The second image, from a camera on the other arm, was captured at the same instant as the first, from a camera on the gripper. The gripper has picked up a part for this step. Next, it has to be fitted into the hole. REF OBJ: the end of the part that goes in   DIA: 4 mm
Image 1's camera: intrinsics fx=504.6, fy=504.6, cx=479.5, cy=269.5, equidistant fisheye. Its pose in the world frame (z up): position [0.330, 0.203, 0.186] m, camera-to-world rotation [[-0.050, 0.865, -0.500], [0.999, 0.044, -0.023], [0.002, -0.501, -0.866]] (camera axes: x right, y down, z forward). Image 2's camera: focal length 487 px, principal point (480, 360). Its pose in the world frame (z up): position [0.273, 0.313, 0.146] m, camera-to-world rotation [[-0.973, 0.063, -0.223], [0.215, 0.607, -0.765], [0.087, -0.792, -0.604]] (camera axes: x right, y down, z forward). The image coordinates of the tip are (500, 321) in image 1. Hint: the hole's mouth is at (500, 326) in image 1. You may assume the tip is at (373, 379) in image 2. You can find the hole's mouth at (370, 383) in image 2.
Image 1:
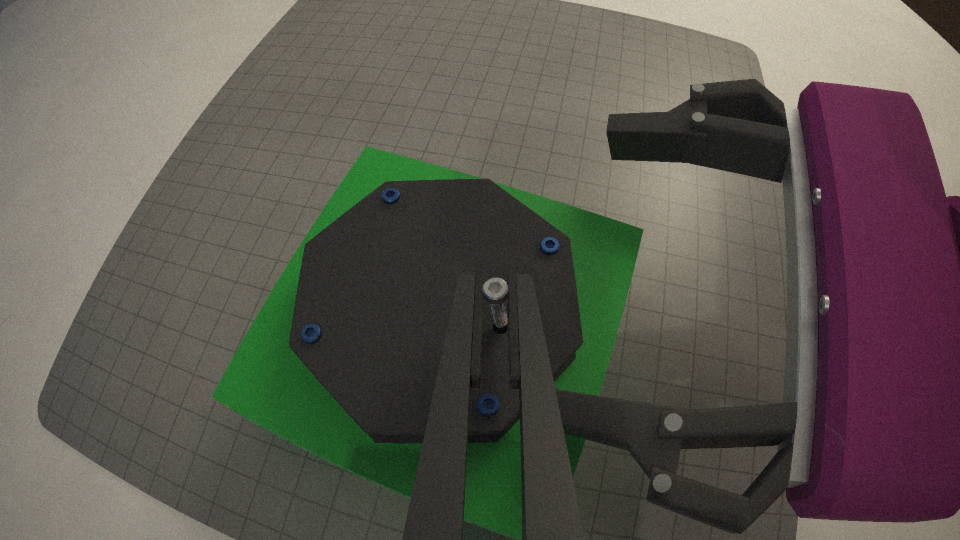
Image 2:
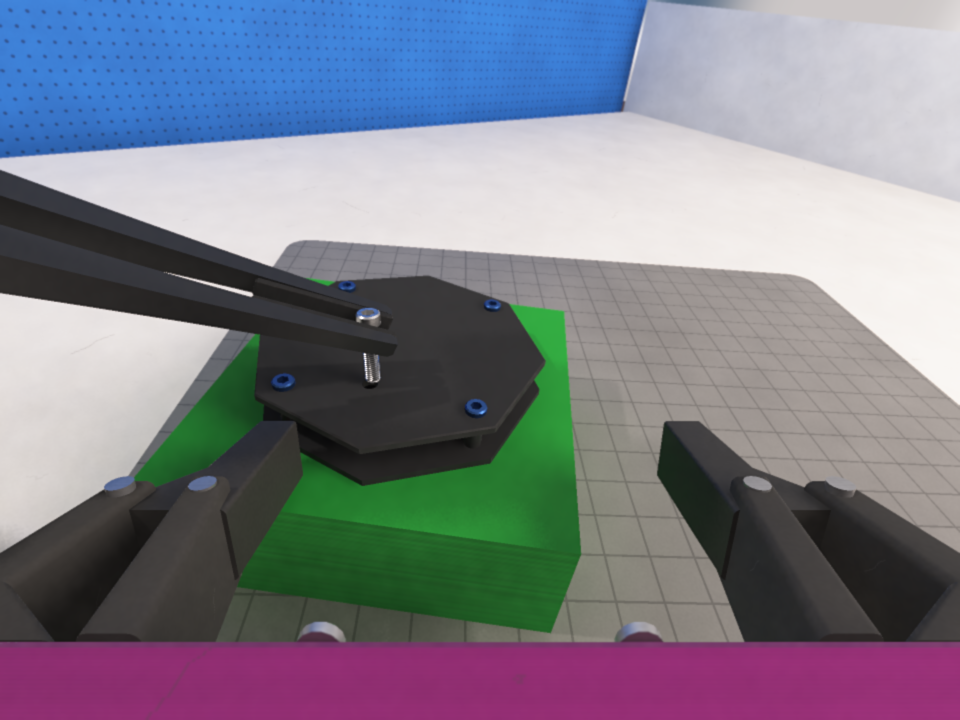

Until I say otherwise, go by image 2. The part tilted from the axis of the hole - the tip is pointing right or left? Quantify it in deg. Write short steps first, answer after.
Tip at (373, 379)
20 mm back along its center line: (367, 314)
If it were straight, that would be at (369, 318)
The difference has a component of 1.3 px left
At about 4.02 px/mm, that's 1.3 / 4.02 = 0.3 mm
Its rear end leans asin(0.3 / 20) = 1° that way, so its tip points right
=> Right, 1°
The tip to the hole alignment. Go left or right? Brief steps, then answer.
Tip at (373, 379), hole at (370, 383)
Gap along the axis ≈ 1.7 mm
Pushed straight in, it lands at (373, 383)
Its miss has a component of 3.3 px right
Scale that way ≈ 3.66 px/mm
Offset = 3.3 / 3.66 = 0.9 mm
=> Left
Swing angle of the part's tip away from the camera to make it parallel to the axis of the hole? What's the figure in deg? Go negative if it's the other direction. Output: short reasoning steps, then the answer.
If it were straight, the part would be seen about 50° from end-on
It's seen about 56° from end-on
Its rear end leans 56 - 50 = 6° farther from the camera, so its tip points closer to the camera
=> +6
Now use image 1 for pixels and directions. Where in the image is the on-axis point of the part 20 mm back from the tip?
(495, 288)
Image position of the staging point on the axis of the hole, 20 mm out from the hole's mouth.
(503, 294)
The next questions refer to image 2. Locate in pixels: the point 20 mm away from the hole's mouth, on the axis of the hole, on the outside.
(366, 324)
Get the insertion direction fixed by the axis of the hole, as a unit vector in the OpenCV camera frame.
[-0.09, 0.79, 0.60]
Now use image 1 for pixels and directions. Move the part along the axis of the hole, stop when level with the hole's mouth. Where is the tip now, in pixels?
(500, 323)
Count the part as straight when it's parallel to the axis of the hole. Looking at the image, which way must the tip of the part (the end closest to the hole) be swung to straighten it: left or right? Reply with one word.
left
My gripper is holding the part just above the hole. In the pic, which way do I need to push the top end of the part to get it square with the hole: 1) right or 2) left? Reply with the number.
1
